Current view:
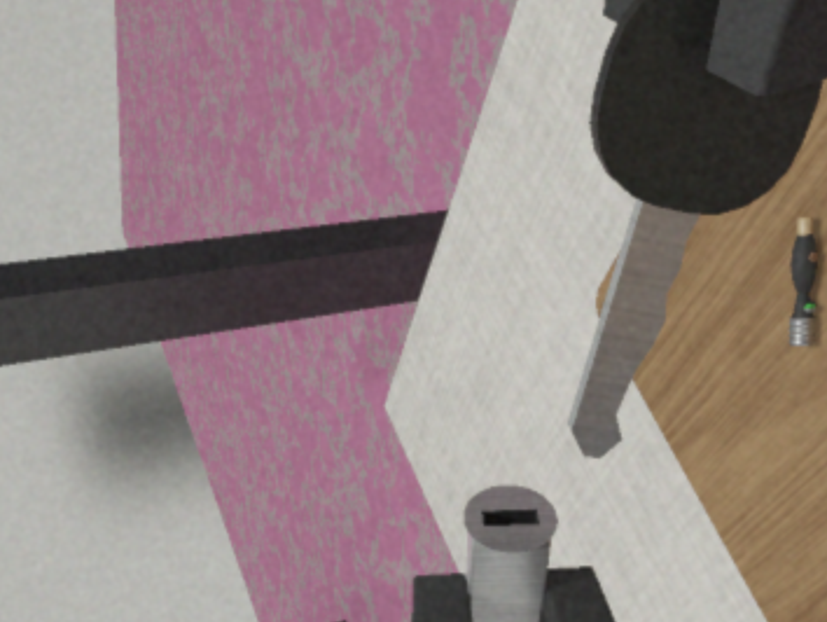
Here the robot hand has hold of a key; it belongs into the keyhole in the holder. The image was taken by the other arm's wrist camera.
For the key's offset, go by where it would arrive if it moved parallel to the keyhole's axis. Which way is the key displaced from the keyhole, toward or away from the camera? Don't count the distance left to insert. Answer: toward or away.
toward
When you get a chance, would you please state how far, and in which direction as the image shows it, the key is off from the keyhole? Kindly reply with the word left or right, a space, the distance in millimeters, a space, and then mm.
right 9.3 mm
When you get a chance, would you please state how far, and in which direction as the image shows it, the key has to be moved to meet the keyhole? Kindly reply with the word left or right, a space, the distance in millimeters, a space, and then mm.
left 9.3 mm
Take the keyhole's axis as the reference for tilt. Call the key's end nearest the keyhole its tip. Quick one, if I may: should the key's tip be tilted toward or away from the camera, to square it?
Away
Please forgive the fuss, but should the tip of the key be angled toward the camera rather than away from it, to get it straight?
No
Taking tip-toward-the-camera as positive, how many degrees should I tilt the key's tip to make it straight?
-18 degrees
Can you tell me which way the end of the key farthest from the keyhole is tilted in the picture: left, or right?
Right
